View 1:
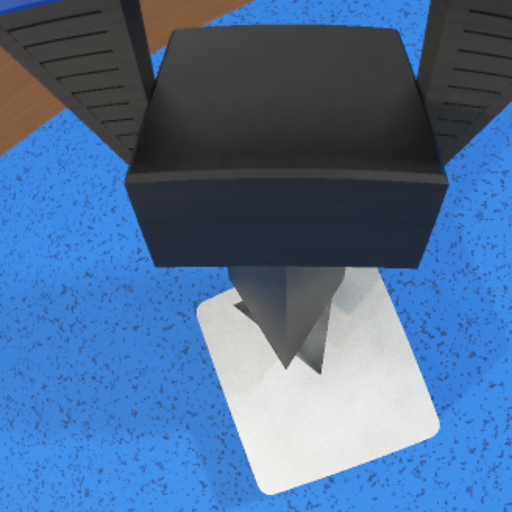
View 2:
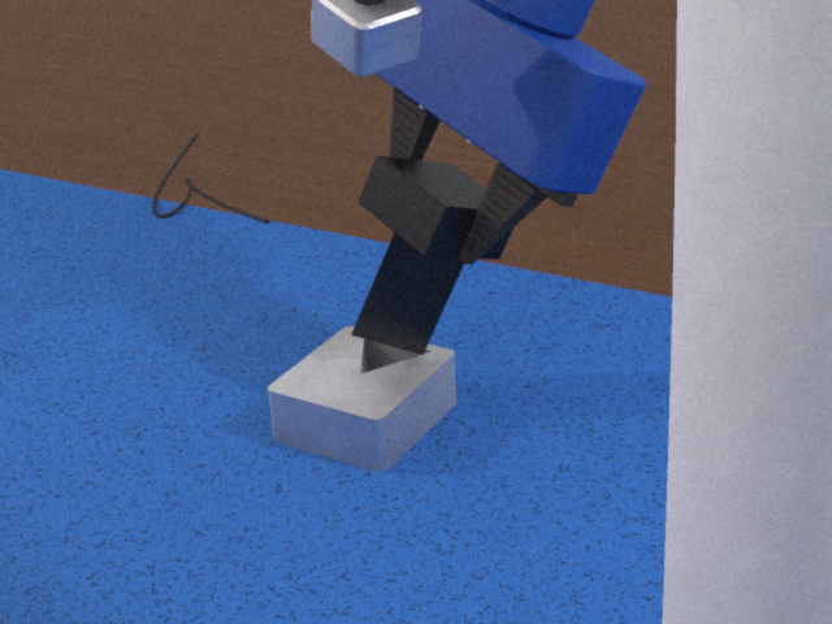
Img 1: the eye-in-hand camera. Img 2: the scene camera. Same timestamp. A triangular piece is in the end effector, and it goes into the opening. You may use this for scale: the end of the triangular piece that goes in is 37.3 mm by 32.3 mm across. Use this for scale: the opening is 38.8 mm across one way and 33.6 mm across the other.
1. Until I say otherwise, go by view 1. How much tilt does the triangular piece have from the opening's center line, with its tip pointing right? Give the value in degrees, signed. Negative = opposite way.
-12
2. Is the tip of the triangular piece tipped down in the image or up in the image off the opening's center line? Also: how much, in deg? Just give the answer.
down, 22 degrees
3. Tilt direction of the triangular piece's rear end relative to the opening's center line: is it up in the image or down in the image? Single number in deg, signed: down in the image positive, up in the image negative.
-22
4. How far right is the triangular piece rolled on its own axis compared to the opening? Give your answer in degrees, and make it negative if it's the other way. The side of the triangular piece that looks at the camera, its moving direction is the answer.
-19
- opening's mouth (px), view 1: (296, 312)
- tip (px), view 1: (286, 306)
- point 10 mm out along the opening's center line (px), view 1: (289, 308)
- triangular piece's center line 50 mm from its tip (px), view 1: (286, 196)
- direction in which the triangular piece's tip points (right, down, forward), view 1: [0.04, 0.43, 0.90]
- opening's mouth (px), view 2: (385, 353)
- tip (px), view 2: (383, 334)
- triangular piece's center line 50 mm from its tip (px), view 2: (423, 244)
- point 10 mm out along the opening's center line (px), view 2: (384, 335)
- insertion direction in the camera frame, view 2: [0.06, 0.89, 0.46]
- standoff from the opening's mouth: 10 mm
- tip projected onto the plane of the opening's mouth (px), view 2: (385, 352)
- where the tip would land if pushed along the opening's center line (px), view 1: (292, 311)
